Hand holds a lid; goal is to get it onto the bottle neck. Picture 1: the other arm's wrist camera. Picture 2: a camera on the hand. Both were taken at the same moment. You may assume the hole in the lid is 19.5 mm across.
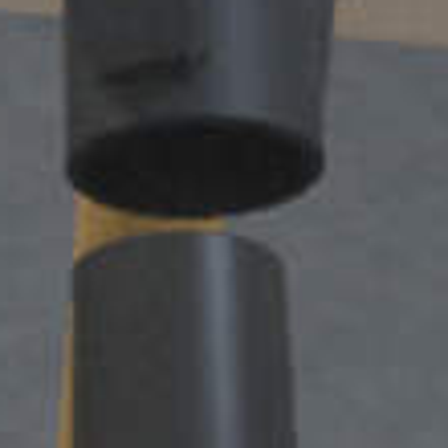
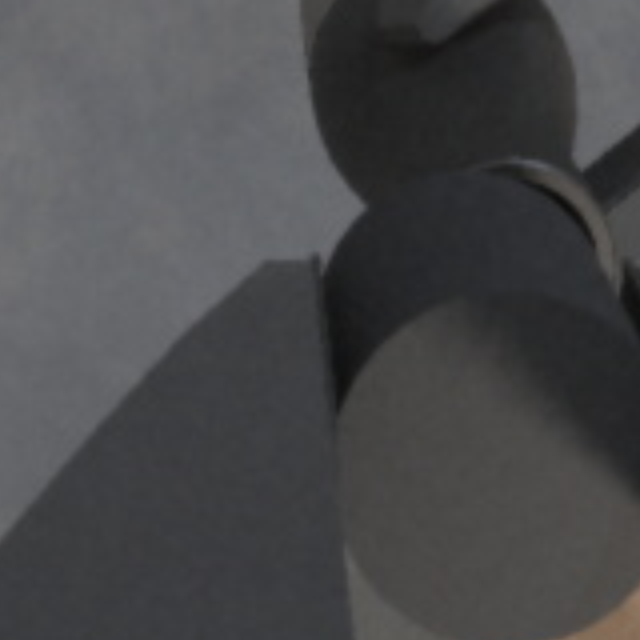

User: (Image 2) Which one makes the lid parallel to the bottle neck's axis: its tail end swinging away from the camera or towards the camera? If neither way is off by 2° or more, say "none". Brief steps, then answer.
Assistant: If it were straight, the lid would be seen about 22° from end-on
It's seen about 22° from end-on
Its tail end leans 22 - 22 = 0°
Answer: none
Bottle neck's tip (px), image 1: x=177, y=268
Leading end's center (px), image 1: x=194, y=172
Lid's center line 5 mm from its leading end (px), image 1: x=192, y=120
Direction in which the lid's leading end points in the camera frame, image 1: [0.00, 0.87, -0.49]
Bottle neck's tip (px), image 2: x=511, y=266
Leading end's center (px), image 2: x=462, y=317
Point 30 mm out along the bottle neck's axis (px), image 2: x=573, y=425
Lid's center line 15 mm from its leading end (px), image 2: x=487, y=400
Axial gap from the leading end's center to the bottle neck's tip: 10.7 mm
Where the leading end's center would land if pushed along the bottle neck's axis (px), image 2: x=448, y=267
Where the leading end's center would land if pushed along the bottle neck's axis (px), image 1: x=199, y=288
